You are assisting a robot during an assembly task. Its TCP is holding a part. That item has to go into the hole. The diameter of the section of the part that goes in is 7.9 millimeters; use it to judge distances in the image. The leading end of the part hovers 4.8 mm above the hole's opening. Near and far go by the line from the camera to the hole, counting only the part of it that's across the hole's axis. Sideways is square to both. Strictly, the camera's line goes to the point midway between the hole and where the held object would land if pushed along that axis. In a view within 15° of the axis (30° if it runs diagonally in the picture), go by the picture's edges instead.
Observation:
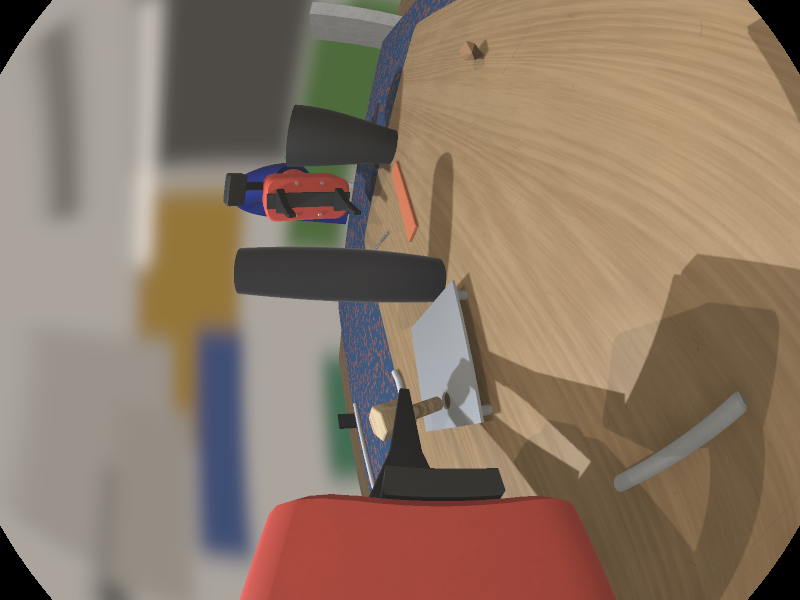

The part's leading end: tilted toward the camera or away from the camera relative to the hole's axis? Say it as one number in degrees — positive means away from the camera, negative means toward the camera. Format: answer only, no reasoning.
12
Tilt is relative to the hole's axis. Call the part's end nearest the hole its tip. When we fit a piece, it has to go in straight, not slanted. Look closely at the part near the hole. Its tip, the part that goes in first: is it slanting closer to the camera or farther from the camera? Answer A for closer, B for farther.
B
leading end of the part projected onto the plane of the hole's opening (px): [446, 402]
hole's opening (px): [446, 400]
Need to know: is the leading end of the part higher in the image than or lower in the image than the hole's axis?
lower
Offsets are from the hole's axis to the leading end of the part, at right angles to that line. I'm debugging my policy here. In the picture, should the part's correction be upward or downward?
Upward
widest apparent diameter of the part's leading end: 14 px
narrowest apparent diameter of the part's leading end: 9 px
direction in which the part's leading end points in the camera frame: [0.83, -0.08, 0.55]
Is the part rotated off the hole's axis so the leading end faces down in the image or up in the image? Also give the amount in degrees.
11° up
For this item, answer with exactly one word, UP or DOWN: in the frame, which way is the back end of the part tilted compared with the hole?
DOWN
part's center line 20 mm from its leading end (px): [407, 414]
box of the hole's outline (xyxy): [441, 391, 450, 409]
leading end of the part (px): [438, 403]
